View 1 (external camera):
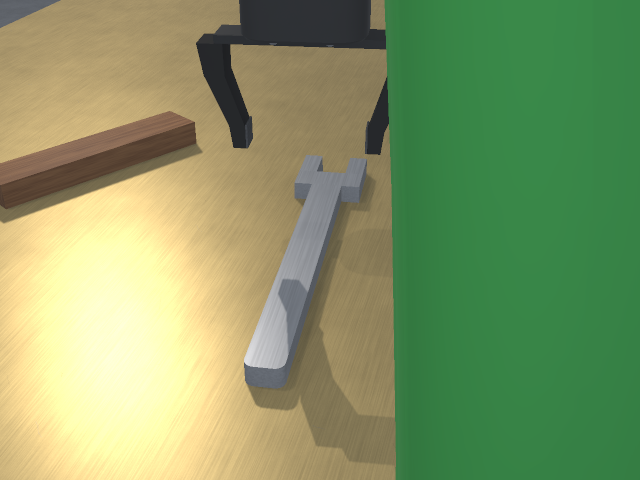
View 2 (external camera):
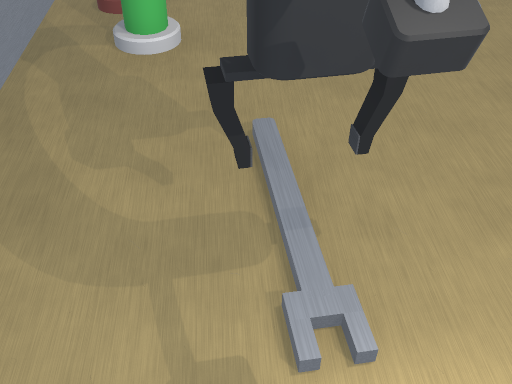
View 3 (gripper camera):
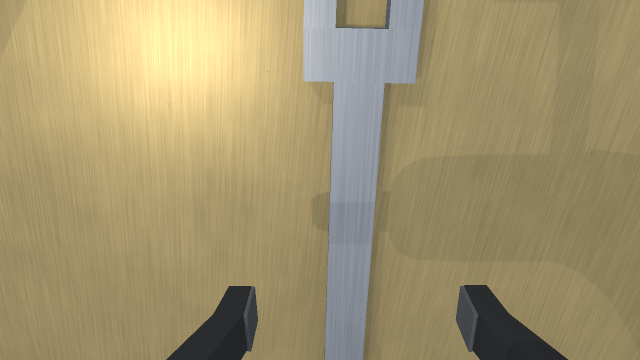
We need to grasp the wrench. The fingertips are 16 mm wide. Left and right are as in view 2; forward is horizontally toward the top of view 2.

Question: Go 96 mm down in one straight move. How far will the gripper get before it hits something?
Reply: About 79 mm
